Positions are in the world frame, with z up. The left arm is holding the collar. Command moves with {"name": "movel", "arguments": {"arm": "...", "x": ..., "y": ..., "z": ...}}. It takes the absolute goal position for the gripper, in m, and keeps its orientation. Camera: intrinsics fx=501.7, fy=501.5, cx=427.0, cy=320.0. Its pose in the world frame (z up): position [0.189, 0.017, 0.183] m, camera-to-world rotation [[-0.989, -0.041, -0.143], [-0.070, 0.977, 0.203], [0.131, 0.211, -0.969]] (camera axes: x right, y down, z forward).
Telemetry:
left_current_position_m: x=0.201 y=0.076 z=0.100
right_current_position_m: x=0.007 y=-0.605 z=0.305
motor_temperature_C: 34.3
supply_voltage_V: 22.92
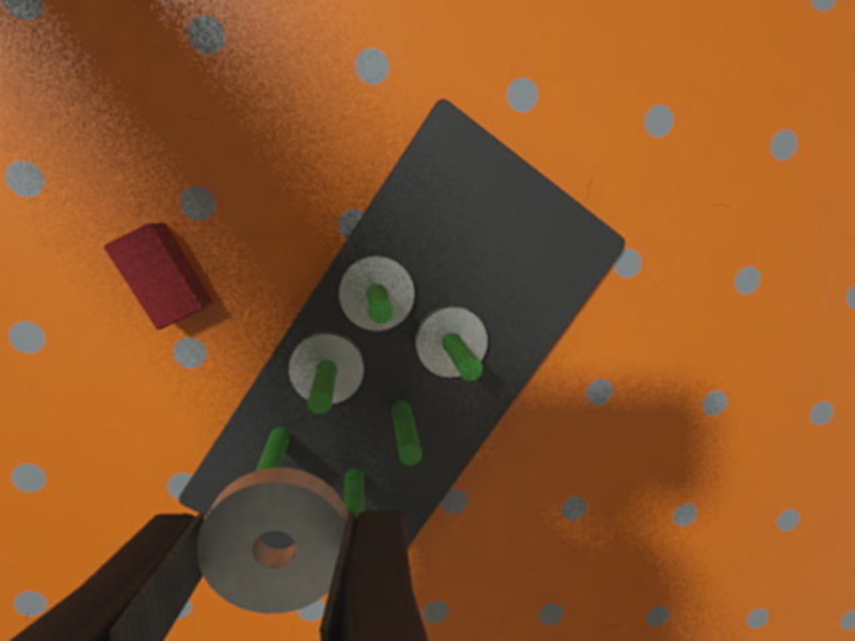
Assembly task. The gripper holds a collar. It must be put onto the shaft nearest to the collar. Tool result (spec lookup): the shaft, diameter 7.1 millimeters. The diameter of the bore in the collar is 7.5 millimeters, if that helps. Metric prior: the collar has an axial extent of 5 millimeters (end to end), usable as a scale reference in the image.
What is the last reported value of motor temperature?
34.3 C
